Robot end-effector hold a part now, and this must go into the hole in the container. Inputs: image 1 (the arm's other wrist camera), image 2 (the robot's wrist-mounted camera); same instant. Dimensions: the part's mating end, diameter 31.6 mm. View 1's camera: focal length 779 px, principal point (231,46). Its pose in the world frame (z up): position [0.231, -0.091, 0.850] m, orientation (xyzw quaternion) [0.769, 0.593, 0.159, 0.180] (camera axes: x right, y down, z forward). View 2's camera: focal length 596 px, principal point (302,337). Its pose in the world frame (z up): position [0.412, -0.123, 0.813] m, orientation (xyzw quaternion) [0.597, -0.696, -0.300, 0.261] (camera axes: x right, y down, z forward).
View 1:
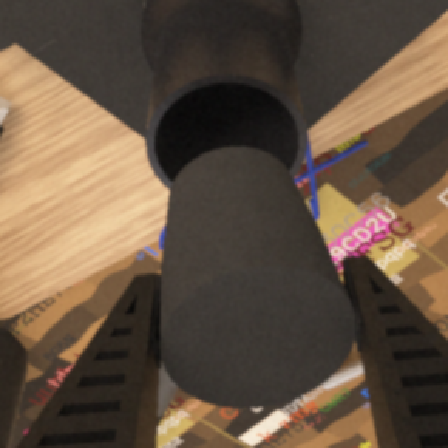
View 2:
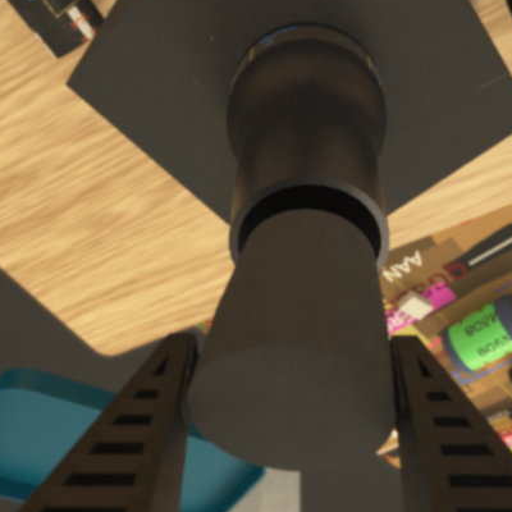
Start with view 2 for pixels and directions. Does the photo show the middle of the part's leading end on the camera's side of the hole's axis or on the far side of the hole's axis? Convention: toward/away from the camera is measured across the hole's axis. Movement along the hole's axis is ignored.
Camera's side

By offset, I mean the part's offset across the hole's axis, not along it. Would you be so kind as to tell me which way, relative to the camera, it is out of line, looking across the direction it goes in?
Toward the camera

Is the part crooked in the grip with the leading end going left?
No

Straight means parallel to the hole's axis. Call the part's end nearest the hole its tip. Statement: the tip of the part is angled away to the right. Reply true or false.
true

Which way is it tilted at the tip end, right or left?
right
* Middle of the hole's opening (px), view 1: (226,145)
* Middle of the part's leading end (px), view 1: (232,199)
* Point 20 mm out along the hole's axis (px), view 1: (229,202)
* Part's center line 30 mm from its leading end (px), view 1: (253,306)
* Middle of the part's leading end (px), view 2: (308,265)
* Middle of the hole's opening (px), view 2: (309,246)
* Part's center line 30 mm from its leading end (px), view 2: (295,379)
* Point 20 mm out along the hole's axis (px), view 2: (310,308)
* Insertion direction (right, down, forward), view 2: [0.00, -0.73, 0.68]
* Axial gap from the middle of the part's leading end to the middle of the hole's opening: 13 mm
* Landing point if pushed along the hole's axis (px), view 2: (308,227)
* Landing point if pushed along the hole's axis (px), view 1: (230,164)

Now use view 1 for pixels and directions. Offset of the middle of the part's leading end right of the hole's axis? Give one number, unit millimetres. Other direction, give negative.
1

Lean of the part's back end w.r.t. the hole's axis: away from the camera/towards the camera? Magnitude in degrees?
0 deg
